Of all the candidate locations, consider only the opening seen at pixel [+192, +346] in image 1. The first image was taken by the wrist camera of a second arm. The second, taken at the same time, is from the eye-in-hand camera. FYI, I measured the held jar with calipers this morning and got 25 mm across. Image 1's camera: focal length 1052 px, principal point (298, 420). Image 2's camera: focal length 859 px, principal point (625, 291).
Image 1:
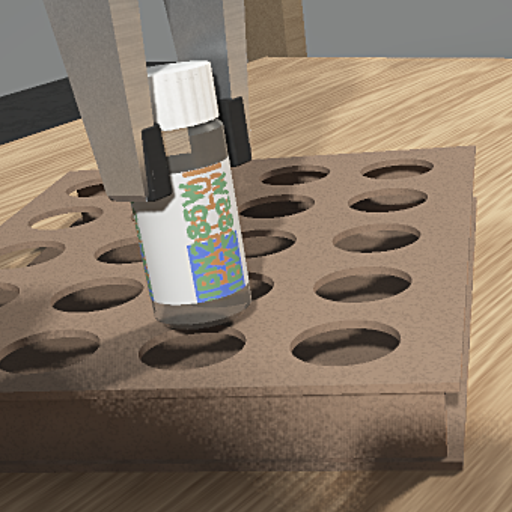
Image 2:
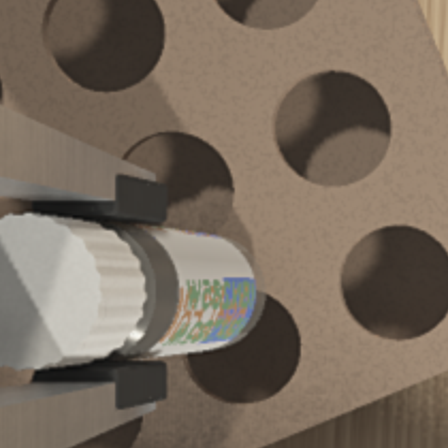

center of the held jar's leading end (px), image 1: (204, 314)
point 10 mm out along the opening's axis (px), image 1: (185, 308)
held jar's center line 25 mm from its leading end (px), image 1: (186, 217)
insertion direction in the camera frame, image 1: [0.10, 0.88, 0.47]
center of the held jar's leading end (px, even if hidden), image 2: (212, 291)
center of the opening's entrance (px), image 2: (241, 346)
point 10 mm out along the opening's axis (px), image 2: (223, 351)
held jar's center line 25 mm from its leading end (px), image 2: (150, 291)
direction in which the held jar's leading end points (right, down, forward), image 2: [0.00, 0.00, 1.00]
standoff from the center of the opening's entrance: 2.8 mm
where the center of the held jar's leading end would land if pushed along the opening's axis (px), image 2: (218, 291)
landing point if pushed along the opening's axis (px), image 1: (205, 324)

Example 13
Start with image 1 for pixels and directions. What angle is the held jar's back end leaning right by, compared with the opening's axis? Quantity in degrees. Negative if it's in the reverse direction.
-1.4

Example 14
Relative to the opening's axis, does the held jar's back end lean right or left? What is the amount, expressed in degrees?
1.4° left

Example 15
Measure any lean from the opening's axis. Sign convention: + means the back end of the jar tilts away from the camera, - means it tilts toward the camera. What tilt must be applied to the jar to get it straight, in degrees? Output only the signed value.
-3.6

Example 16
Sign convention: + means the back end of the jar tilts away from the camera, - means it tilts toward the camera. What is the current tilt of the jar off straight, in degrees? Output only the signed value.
+3.6

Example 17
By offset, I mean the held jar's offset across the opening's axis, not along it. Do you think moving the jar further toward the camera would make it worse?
No

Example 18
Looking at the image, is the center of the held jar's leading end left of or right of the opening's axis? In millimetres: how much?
4.2 mm right

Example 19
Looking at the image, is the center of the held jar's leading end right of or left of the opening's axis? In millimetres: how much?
4.2 mm right

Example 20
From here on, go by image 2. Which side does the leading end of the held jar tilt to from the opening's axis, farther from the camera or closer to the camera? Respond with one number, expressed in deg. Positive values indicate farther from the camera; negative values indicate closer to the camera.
-3.0

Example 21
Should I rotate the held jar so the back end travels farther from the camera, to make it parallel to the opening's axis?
no
